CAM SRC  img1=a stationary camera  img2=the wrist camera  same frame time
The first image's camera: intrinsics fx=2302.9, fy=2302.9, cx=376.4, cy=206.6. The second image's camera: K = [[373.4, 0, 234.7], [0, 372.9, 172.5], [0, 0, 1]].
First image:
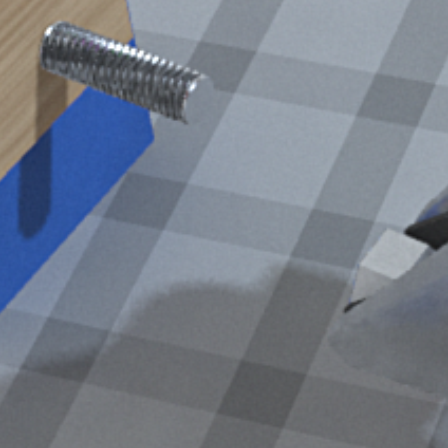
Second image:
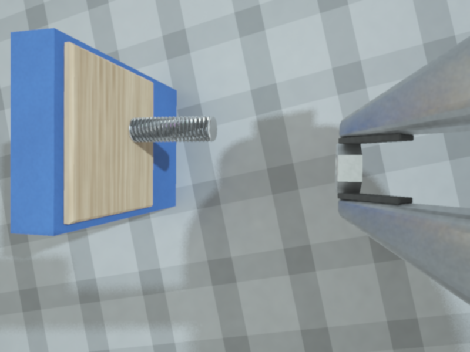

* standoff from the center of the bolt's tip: 36 mm
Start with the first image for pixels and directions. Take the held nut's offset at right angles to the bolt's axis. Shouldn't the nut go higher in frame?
Yes
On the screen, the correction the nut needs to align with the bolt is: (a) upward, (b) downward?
(a) upward
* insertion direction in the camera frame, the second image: [-0.97, -0.01, 0.24]
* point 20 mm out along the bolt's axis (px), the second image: [280, 127]
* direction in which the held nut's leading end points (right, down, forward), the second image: [-0.97, -0.01, 0.22]
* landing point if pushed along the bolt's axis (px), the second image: [220, 167]
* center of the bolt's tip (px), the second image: [213, 128]
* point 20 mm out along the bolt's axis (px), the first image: [316, 146]
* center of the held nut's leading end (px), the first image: [374, 276]
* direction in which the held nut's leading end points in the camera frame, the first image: [-0.86, -0.35, 0.38]
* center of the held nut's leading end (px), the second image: [336, 168]
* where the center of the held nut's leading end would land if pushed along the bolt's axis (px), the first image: [161, 189]
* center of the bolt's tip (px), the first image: [199, 101]
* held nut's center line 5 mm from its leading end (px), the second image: [353, 168]
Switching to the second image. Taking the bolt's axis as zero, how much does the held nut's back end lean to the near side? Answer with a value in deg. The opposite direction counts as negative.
-1
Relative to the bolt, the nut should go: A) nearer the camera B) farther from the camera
A
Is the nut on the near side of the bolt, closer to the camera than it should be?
No
